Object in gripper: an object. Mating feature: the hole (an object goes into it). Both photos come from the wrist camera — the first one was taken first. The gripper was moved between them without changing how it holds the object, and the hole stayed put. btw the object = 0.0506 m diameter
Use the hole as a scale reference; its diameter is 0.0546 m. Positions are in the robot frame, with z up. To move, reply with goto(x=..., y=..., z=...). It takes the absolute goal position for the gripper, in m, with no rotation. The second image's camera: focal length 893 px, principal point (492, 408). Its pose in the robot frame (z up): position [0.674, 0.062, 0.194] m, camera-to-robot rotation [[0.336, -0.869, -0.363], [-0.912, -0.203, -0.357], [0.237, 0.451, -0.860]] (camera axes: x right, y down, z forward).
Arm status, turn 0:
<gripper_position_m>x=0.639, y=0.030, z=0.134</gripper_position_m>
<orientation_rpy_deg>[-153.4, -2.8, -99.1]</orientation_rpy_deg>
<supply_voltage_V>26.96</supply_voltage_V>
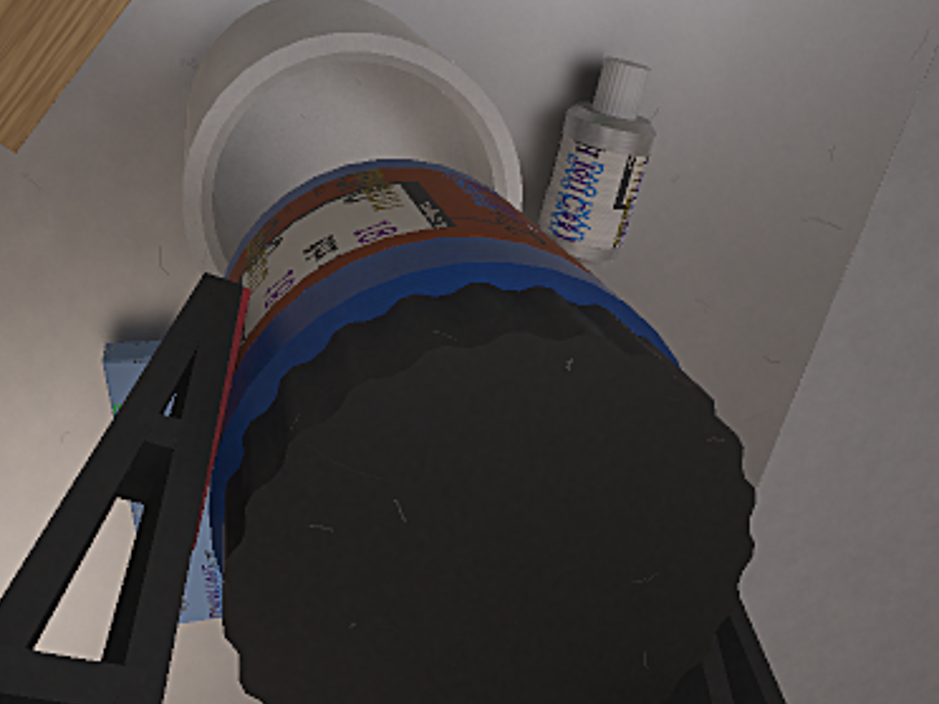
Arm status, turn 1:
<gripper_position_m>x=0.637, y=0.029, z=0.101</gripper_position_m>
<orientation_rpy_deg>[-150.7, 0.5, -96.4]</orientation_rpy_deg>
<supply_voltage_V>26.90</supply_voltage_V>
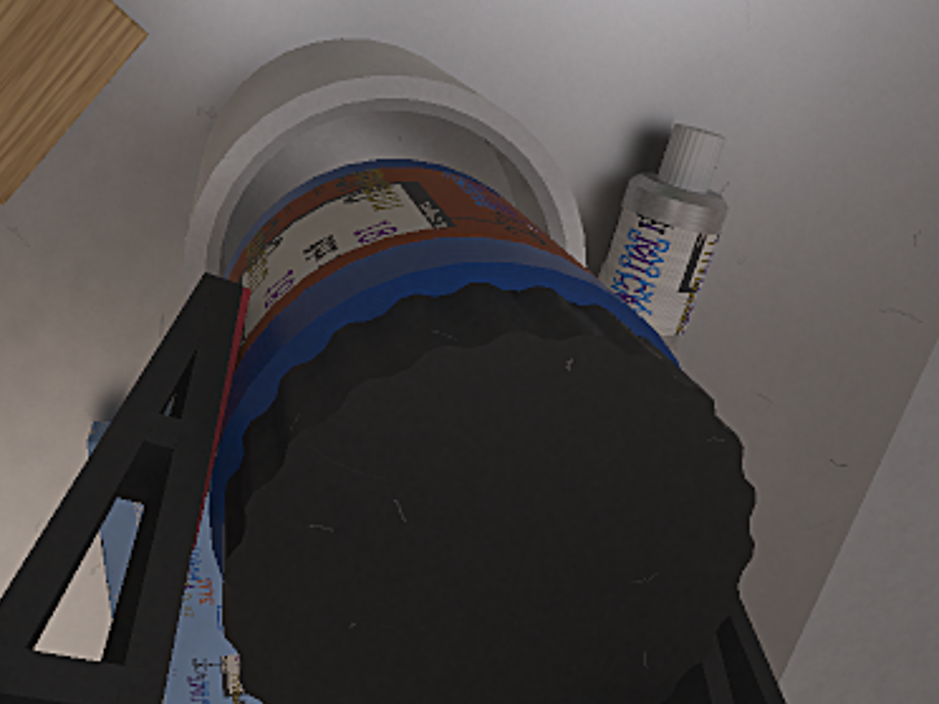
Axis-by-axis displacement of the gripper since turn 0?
x=-0.002, y=-0.001, z=-0.033
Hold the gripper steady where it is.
goto(x=0.637, y=0.029, z=0.101)
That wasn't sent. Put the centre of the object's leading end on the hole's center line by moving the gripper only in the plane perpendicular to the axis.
goto(x=0.639, y=0.027, z=0.101)
